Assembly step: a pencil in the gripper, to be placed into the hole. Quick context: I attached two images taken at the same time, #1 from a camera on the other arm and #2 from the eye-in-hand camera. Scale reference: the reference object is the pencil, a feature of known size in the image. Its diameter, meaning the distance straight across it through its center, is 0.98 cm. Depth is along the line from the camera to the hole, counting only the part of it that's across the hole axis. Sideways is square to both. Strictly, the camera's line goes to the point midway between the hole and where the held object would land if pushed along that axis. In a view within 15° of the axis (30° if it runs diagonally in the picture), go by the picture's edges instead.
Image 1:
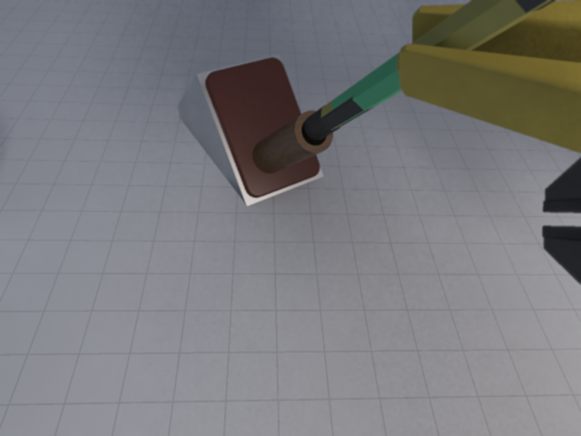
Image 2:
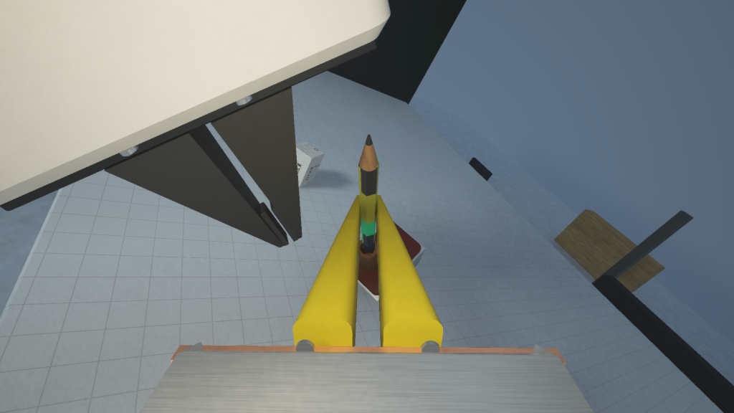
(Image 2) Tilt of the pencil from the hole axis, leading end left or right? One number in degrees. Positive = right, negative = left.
-2

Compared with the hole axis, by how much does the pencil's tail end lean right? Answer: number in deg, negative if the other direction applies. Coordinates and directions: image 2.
2

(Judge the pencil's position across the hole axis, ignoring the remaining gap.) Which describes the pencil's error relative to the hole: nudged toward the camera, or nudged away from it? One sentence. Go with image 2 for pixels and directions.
It's nudged away from the camera.

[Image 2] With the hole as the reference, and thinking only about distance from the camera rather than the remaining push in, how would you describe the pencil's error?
Further from the camera than the target

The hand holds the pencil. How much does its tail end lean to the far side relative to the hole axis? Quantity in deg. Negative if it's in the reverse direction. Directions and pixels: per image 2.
1
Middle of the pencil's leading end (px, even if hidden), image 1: (314, 128)
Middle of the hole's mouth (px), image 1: (314, 131)
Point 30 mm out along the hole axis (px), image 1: (356, 108)
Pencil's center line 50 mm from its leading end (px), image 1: (394, 76)
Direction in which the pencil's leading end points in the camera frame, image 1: [-0.40, 0.11, 0.91]
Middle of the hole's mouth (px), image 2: (367, 247)
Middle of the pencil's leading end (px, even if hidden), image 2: (368, 246)
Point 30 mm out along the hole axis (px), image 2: (366, 235)
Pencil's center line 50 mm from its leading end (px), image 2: (368, 220)
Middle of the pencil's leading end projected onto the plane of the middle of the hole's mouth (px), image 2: (368, 246)
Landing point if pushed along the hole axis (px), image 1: (313, 129)
